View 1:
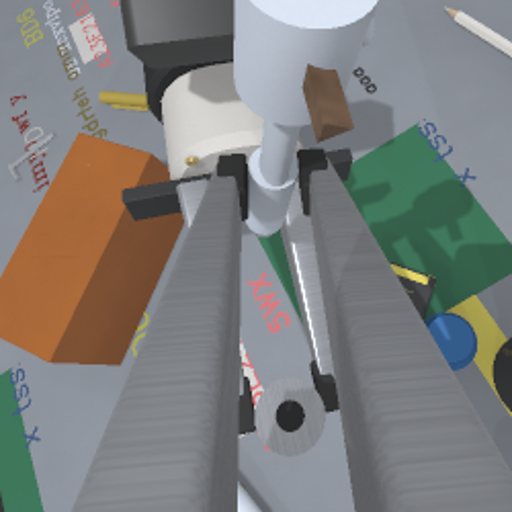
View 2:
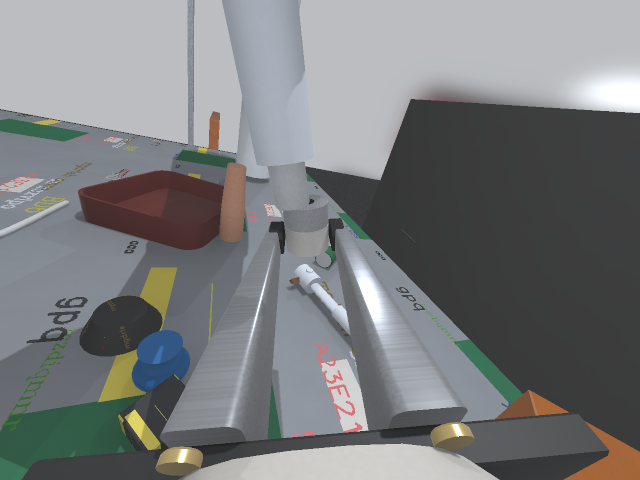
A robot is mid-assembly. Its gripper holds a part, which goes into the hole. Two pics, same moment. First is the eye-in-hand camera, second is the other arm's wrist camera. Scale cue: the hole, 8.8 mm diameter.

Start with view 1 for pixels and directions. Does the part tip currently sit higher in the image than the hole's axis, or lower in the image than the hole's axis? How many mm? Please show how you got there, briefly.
Tip at (263, 226), hole at (290, 415)
Gap along the axis ≈ 18.4 mm
Pushed straight in, it lands at (263, 244)
Its miss has a component of 170.1 px toward the top of the picture
Scale that way ≈ 3.17 px/mm
Offset = 170.1 / 3.17 = 53.7 mm
Answer: 53.7 mm higher
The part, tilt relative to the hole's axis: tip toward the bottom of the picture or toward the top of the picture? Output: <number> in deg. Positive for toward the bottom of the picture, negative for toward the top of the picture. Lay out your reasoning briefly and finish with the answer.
Tip at (263, 226)
50 mm back along its center line: (276, 152)
If it were straight, that would be at (259, 148)
The difference has a component of 3.3 px toward the bottom of the picture
At about 3.98 px/mm, that's 3.3 / 3.98 = 0.8 mm
Its tail end leans asin(0.8 / 50) = 1° that way, so its tip points toward the top of the picture
Answer: -1
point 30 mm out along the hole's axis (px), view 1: (294, 416)
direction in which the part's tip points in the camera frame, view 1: [-0.12, 0.41, 0.90]
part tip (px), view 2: (292, 204)
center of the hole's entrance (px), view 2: (305, 201)
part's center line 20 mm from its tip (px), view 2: (276, 101)
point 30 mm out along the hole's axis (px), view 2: (301, 129)
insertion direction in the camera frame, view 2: [0.03, 0.87, 0.49]
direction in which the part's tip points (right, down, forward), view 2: [0.10, 0.88, 0.46]
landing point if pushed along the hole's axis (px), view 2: (298, 271)
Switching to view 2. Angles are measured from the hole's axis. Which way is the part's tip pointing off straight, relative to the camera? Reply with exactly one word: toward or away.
toward
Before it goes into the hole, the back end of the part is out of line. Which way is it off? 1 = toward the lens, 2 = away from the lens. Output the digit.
2
